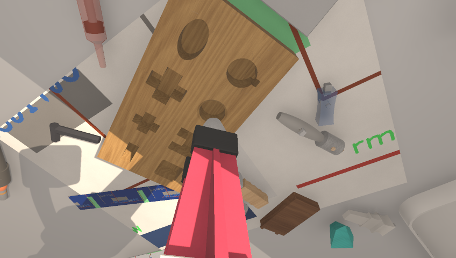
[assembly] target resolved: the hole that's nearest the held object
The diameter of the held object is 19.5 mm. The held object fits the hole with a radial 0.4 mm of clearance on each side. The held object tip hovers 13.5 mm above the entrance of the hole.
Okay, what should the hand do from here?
Swing the held object's rear end 3° left and 6° towards the camera, pivoting on its tip. Move the held object 2 mm left. Then slide it straight in.
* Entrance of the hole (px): (212, 113)
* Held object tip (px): (213, 123)
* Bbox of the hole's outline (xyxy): [199, 101, 225, 124]
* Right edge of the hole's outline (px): (225, 115)
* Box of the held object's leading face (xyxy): [205, 117, 221, 129]
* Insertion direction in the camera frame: [0.03, -0.57, 0.82]
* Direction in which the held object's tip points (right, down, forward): [0.00, -0.66, 0.75]
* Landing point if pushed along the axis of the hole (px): (214, 113)
